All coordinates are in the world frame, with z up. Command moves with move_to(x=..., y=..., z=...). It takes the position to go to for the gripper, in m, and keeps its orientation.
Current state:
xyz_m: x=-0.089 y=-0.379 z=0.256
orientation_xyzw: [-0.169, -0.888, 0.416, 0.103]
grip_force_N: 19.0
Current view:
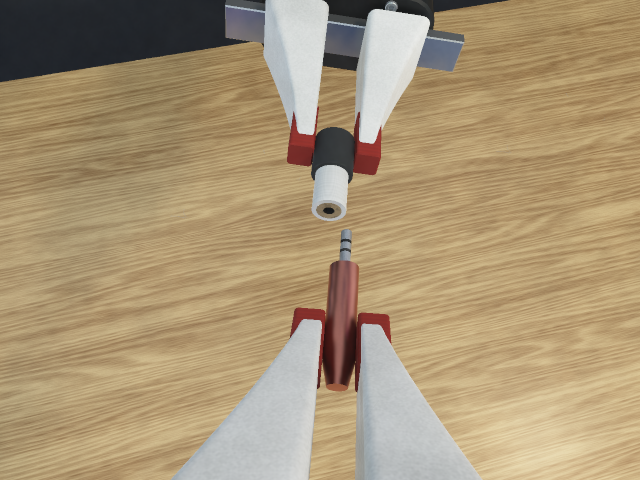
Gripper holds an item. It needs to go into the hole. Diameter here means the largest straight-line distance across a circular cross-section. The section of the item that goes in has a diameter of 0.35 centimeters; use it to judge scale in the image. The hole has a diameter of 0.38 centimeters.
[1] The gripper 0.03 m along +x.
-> move_to(x=-0.059, y=-0.379, z=0.256)
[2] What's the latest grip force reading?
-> 19.0 N
